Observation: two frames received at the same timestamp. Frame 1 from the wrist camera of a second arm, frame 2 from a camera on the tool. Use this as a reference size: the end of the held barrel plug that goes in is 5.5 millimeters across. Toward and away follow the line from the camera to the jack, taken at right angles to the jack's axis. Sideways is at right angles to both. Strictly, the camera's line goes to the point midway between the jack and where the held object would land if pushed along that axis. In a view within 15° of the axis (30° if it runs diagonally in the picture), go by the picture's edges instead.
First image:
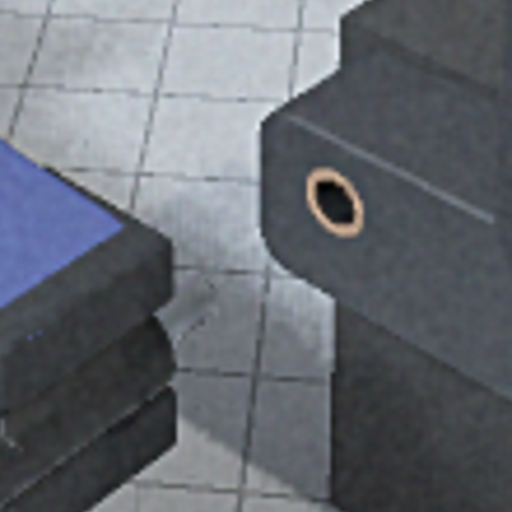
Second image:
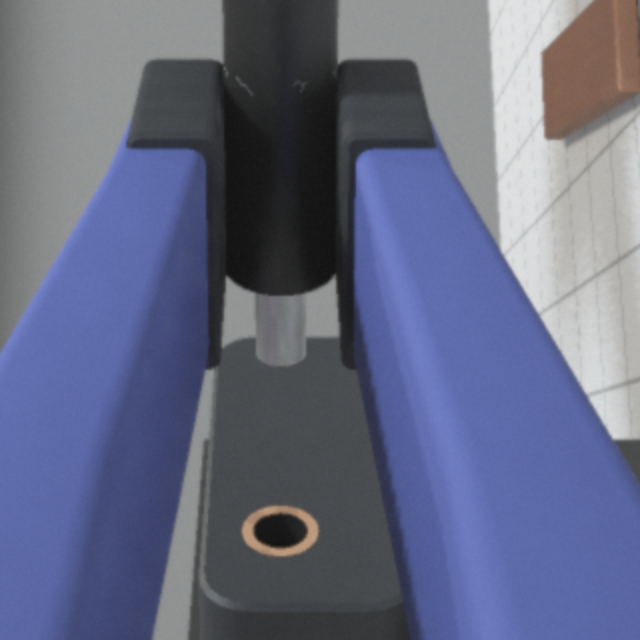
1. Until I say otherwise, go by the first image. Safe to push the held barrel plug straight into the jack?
Yes. It's lined up and straight, so push it straight in.
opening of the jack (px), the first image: (334, 202)
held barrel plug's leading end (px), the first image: (204, 291)
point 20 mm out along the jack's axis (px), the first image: (220, 282)
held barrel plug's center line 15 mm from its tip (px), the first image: (110, 357)
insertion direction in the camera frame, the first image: [0.72, -0.32, 0.62]
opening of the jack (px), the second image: (280, 530)
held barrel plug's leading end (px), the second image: (280, 358)
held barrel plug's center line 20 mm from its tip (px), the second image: (280, 191)
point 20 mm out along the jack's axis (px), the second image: (280, 376)
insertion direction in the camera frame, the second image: [0.00, 0.96, 0.29]
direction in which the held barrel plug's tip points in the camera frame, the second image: [0.00, 0.96, 0.29]
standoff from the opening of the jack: 22.3 mm
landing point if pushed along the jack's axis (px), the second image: (281, 532)
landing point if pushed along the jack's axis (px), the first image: (332, 202)
